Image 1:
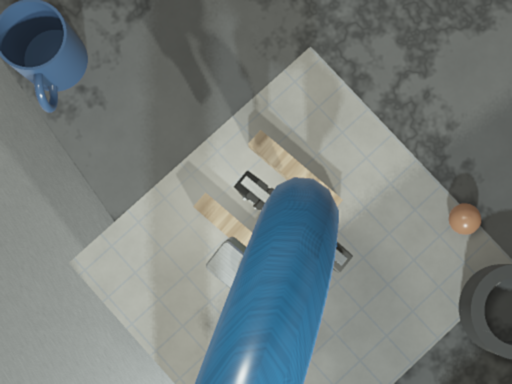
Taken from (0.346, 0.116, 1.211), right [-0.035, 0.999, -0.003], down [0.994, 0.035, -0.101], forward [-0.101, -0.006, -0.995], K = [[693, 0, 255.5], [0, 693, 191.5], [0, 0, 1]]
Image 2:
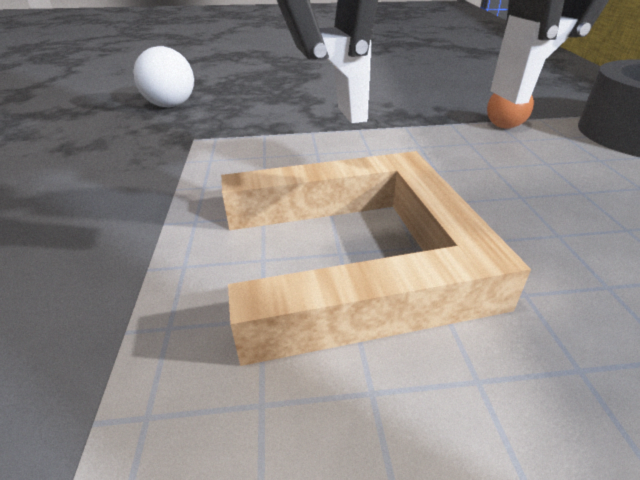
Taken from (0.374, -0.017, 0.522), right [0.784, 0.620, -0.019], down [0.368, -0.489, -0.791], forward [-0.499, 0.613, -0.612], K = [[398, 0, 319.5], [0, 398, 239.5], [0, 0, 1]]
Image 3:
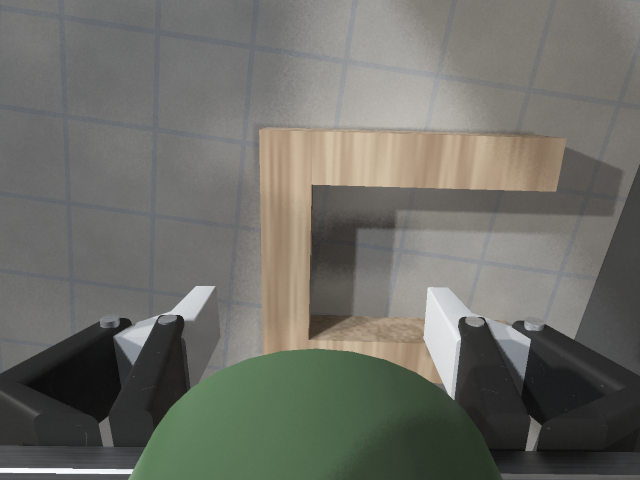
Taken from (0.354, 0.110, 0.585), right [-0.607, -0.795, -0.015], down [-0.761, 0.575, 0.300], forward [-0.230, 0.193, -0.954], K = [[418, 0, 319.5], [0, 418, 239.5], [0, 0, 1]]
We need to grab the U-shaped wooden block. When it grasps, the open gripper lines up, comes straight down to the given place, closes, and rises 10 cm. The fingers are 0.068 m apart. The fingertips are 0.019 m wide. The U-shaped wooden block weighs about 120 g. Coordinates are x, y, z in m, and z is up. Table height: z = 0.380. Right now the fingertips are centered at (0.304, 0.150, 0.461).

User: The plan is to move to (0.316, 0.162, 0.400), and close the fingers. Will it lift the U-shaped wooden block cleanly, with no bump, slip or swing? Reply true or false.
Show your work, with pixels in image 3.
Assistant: Open fingertips: (214, 246) and (359, 247)
Their height above the table: 0.020 m
Way in: clear.
The fingers overlap it by 0.006 m from their tips.
Width at the pads: 0.022 m
Once gripped, the pads press on it head-on.
Weight: about 120 g
Center of mass: (371, 259), 0.042 m horizontally from the middle of where it's gripped
The pads can hold that.
Answer: true

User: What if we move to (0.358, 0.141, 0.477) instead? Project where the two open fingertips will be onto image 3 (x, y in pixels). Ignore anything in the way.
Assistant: (92, 170) and (354, 170)

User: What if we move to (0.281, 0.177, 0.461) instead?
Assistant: (203, 399) and (396, 400)

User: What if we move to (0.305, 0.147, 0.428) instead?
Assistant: (242, 267) and (411, 268)

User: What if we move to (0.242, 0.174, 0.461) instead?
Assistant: (280, 465) and (462, 467)

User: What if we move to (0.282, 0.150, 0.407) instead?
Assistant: (278, 291) and (424, 292)

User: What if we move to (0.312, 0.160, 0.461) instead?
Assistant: (179, 310) and (386, 312)

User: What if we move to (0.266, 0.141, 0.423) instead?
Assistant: (315, 322) and (472, 323)

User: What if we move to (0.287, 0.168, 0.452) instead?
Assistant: (219, 359) and (404, 361)
